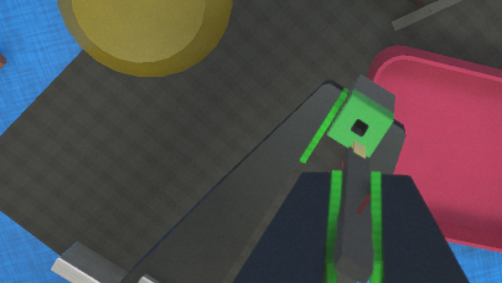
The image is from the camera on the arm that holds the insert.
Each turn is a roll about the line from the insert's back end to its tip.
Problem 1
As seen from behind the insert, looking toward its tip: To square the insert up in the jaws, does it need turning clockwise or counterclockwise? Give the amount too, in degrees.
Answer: Counterclockwise, 28°
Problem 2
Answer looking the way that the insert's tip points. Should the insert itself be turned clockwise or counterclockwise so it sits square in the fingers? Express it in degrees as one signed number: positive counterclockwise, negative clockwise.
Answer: 28
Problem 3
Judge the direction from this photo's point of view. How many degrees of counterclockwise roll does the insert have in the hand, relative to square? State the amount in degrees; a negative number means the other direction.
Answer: -28
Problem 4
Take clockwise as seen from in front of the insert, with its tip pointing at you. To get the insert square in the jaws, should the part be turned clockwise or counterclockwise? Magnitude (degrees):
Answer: Clockwise, 28°
